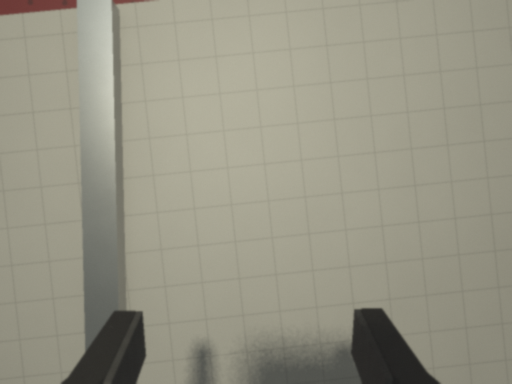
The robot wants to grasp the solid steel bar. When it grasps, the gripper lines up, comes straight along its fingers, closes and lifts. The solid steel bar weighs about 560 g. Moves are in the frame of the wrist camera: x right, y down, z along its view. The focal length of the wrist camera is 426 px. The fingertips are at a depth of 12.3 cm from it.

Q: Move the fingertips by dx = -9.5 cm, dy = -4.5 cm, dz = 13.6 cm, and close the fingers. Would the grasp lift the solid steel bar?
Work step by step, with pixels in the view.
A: Open fingertips: (47, 184) and (146, 184)
Their height above the table: 0.7 cm
Way in: clear.
The fingers overlap it by 1.1 cm from their tips.
Width at the pads: 1.9 cm
Once gripped, the pads press on it head-on.
Weight: about 560 g
Center of mass: (103, 189)
The pads can hold that.
Answer: Yes

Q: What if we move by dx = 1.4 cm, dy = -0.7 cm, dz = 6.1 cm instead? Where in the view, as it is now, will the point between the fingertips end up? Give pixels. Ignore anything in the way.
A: (283, 269)

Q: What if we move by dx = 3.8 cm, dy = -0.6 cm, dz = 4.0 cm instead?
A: (349, 281)

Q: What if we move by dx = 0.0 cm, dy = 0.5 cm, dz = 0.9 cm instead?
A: (249, 340)

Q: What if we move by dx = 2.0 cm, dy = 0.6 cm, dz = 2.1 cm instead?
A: (308, 330)

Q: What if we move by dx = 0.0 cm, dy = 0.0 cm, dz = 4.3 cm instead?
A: (250, 295)

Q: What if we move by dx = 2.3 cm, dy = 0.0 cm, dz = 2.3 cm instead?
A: (316, 310)

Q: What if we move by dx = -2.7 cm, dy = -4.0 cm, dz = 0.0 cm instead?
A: (156, 194)

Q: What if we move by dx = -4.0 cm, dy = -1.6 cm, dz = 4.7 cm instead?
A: (150, 253)
